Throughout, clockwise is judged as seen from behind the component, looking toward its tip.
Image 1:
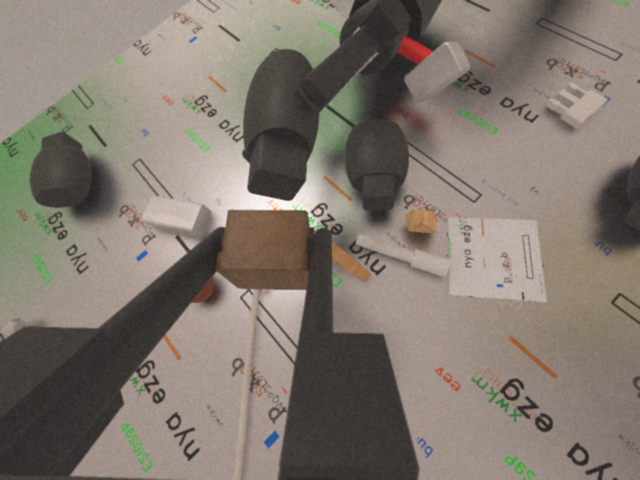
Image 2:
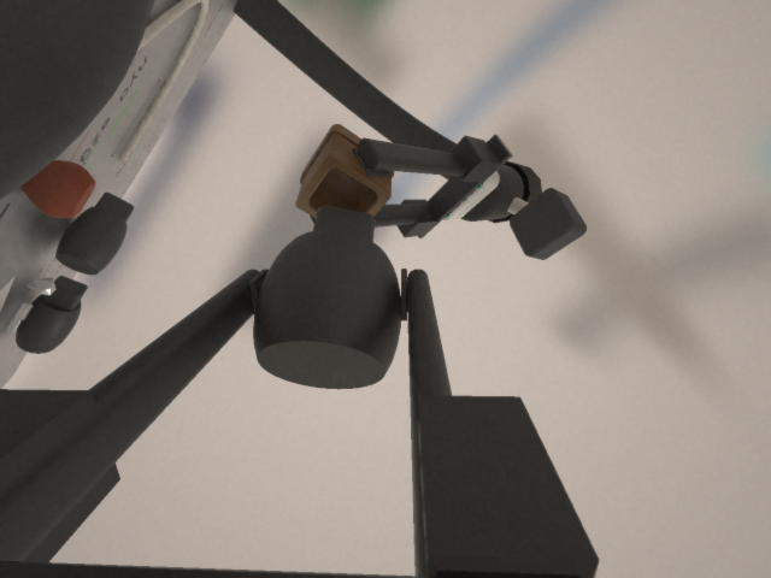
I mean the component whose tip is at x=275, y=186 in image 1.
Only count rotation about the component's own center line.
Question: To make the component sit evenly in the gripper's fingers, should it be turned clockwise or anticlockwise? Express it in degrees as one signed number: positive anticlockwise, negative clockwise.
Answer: 14.3
